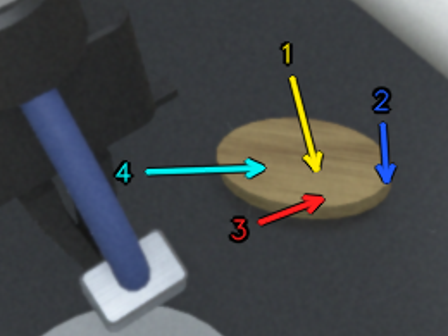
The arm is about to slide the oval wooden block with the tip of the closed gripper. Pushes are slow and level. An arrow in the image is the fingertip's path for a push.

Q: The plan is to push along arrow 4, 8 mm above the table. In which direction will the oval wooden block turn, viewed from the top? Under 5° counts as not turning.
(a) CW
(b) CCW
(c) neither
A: c

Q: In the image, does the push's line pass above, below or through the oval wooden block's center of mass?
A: Through it

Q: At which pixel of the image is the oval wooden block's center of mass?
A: (304, 167)
